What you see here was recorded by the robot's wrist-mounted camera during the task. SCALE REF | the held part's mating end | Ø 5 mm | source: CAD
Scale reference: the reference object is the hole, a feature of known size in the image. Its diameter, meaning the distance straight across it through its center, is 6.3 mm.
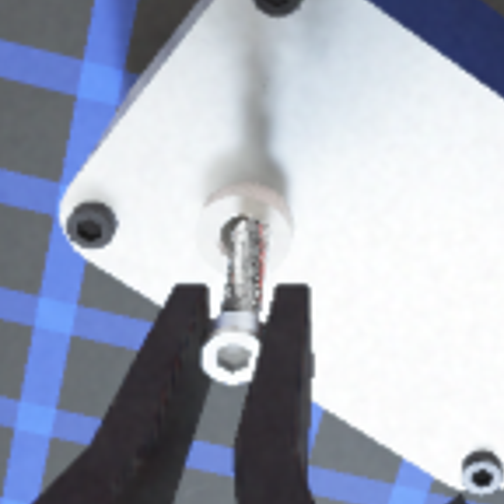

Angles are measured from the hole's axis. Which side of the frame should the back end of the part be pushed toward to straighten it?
Left
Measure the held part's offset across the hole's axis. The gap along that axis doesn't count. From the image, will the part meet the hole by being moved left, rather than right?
Yes
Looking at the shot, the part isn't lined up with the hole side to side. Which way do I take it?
Left
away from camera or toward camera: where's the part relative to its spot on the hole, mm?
toward camera, 1 mm
